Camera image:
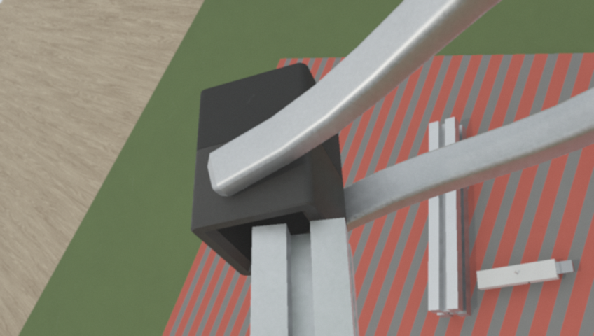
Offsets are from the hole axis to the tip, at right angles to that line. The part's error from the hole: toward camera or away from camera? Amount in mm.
Toward camera, 2.3 mm.
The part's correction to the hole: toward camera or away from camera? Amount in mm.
Away from camera, 2.3 mm.
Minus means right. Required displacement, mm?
7.2 mm
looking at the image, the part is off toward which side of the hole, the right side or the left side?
the right side
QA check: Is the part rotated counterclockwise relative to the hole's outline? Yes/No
No
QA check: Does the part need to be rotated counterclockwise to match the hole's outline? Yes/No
Yes
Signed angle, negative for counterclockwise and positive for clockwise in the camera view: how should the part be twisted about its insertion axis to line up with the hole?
-11°
